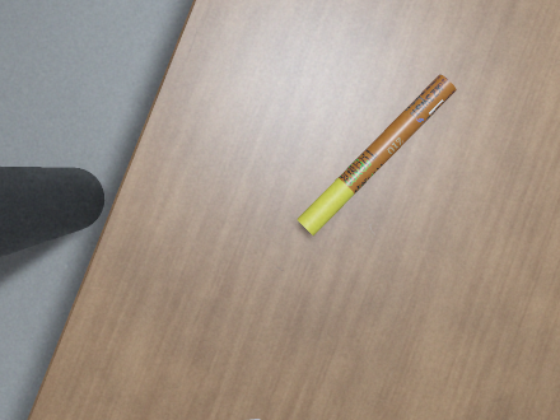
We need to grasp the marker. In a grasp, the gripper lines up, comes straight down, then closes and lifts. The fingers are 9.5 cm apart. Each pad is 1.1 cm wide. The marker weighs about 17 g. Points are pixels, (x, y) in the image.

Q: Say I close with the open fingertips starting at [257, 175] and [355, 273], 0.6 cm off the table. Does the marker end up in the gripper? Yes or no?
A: Yes
